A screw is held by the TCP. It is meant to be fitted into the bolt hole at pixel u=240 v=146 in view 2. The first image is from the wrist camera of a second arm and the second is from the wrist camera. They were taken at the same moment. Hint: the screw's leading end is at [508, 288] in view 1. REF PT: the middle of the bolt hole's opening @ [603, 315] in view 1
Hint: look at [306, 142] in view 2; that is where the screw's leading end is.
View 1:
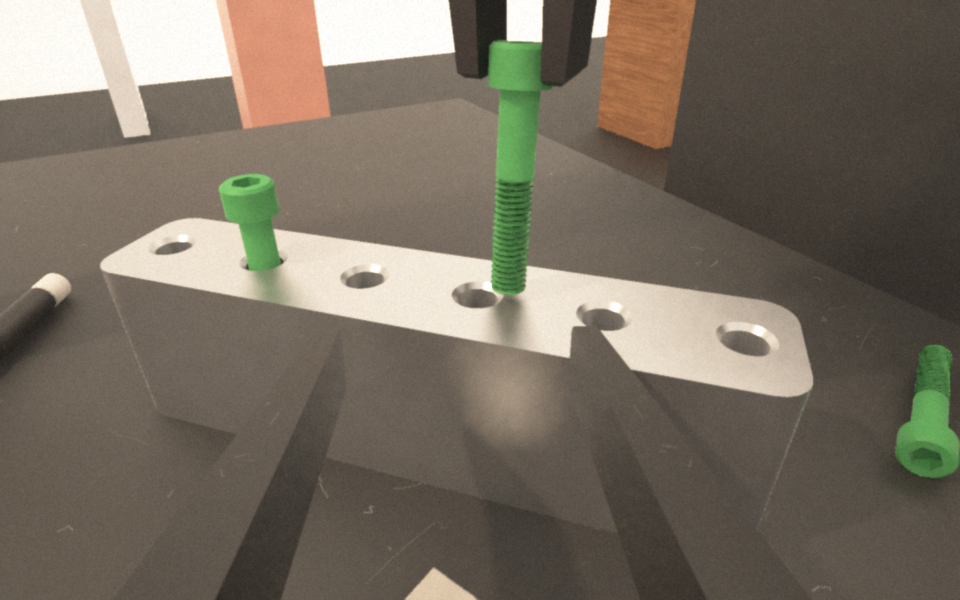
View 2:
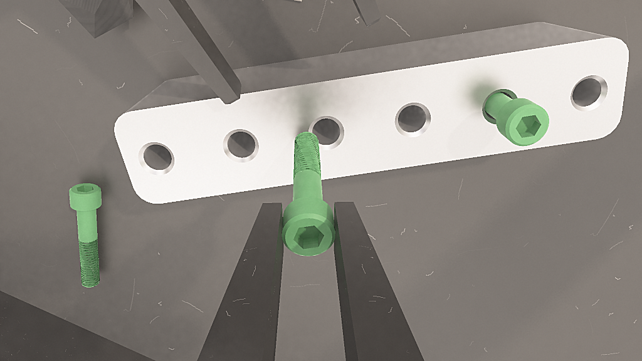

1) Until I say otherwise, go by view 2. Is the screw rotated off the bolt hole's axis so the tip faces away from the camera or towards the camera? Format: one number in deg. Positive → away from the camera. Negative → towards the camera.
-6

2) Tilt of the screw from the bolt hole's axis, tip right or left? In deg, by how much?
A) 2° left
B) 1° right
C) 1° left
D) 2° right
A

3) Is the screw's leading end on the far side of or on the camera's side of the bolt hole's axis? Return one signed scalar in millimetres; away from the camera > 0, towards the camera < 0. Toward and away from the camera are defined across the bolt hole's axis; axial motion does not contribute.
-8.0

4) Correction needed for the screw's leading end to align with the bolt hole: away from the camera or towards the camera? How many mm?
8.0 mm away

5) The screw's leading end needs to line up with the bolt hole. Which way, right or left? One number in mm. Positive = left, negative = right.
25.8

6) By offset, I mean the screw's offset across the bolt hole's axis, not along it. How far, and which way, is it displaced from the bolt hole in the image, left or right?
25.8 mm right
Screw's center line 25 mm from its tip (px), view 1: [513, 201]
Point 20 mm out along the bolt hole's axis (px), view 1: [612, 248]
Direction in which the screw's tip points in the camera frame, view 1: [-0.03, 0.89, 0.45]
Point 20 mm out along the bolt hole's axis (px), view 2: [234, 164]
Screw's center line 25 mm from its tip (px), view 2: [307, 172]
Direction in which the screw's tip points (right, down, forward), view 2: [-0.04, -0.51, 0.86]
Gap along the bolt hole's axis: 2.7 mm
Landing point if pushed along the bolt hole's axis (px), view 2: [306, 140]
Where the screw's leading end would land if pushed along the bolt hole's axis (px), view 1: [507, 296]

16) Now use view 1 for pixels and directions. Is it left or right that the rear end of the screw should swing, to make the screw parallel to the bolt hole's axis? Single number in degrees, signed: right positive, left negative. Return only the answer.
-1

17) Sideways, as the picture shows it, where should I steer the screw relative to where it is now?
Further right

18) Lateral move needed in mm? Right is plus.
26.4 mm
